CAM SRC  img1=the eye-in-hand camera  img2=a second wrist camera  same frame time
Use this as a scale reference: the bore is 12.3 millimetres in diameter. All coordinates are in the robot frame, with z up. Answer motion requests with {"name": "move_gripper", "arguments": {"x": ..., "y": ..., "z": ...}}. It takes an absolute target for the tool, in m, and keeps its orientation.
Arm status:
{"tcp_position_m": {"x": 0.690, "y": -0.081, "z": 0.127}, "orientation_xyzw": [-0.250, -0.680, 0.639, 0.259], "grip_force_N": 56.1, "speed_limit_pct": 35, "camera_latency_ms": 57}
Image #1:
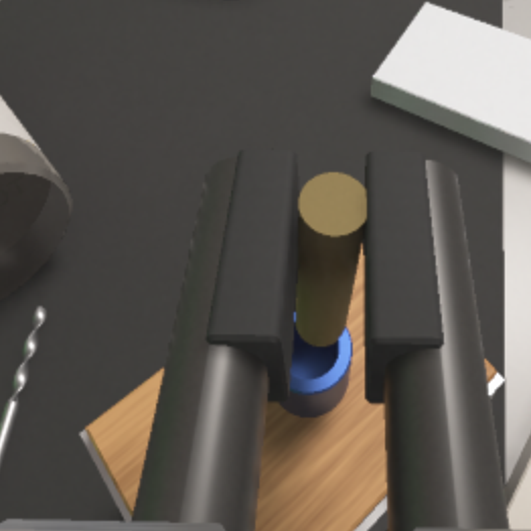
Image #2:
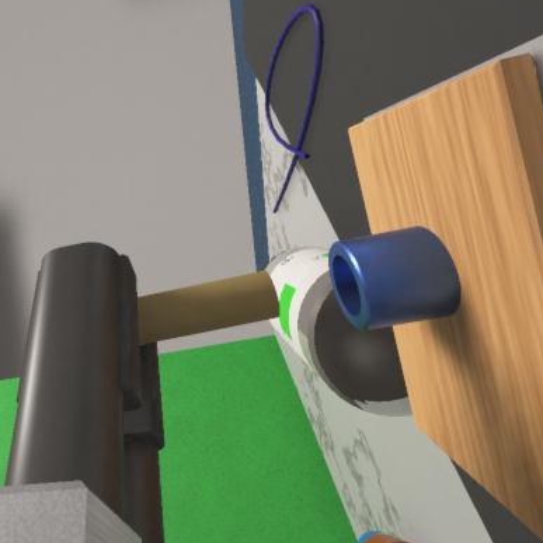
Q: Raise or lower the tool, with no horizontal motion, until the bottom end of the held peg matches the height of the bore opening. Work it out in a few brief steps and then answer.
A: Now at {"x": 0.690, "y": -0.081, "z": 0.127}
Move by {"x": 0.000, "y": 0.000, "z": -0.015}
x: 0.690 + 0.000 = 0.690
y: -0.081 + 0.000 = -0.081
z: 0.127 - 0.015 = 0.112
So: {"name": "move_gripper", "arguments": {"x": 0.690, "y": -0.081, "z": 0.112}}
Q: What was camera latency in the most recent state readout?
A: 57 ms
